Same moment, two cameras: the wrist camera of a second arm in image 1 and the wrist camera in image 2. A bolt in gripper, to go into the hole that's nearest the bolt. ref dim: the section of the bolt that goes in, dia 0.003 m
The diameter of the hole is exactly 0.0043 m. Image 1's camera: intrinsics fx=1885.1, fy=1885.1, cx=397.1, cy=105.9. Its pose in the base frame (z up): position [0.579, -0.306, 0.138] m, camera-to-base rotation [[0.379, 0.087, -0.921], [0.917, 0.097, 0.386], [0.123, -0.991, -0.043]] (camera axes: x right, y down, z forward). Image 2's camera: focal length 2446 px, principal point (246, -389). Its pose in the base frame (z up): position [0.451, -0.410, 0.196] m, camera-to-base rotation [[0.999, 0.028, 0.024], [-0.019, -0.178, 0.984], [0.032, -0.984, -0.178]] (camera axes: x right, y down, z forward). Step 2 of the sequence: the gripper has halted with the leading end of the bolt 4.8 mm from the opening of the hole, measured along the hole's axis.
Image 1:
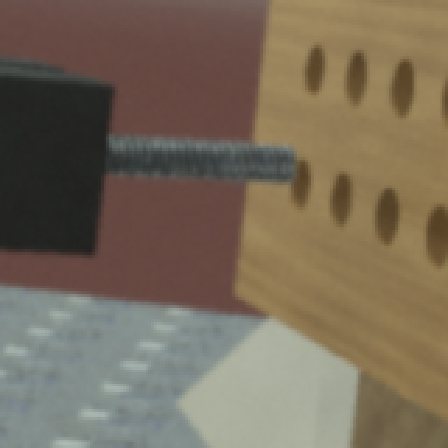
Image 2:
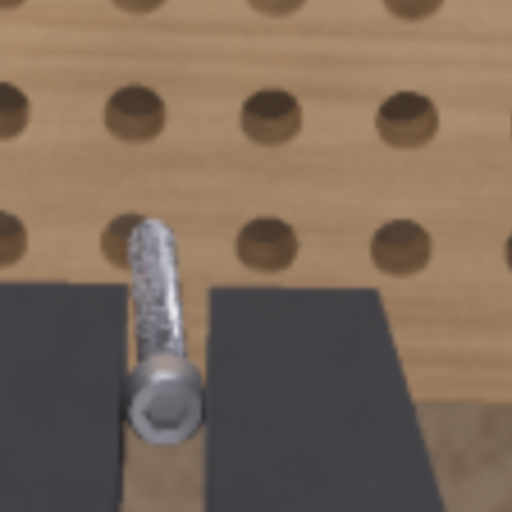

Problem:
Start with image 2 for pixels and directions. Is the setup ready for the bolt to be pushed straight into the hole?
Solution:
No. Tilt the bolt's back end 3 degrees to the left, pivoting on its tip. Move the bolt 1.4 mm to the left and 2.5 mm away from the viewer. Then slide it straight in.
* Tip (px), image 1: (290, 165)
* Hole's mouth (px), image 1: (341, 200)
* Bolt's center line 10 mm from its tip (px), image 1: (160, 158)
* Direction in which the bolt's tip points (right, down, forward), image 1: [0.90, 0.06, 0.44]
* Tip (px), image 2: (152, 240)
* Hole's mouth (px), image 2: (131, 243)
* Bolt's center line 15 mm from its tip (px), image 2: (161, 356)
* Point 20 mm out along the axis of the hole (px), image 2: (122, 388)
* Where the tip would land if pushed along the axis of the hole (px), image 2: (154, 209)
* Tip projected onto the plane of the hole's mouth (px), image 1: (351, 170)
